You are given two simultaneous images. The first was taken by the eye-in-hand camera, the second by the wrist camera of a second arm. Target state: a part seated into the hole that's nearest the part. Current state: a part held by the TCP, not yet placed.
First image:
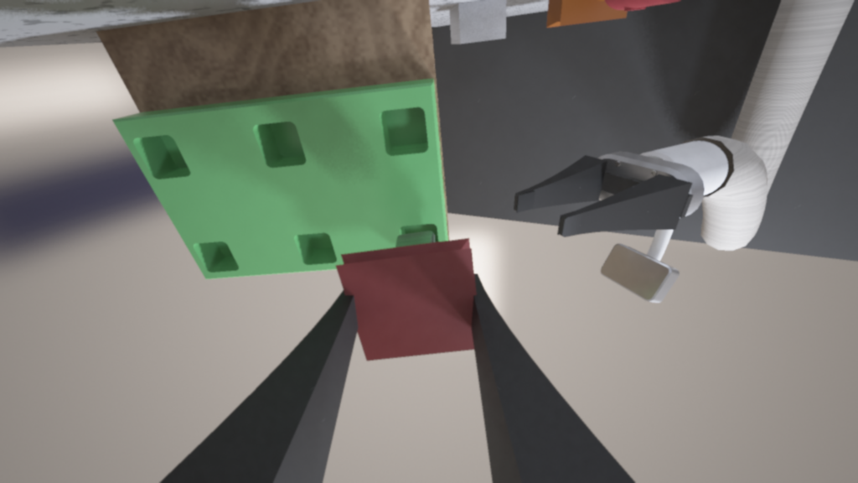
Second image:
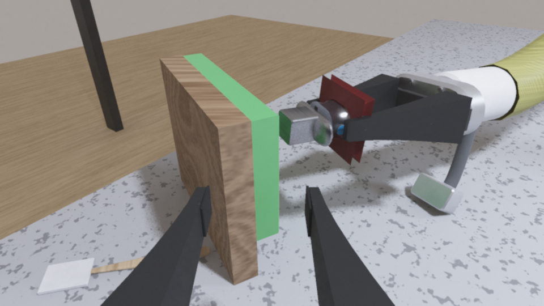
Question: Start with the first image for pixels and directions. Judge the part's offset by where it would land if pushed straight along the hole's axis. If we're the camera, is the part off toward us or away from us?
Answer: toward us
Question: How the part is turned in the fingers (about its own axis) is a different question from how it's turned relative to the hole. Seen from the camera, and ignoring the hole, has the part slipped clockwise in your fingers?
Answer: No
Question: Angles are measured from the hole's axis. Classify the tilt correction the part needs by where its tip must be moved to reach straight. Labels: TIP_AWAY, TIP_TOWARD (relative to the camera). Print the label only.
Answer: TIP_TOWARD
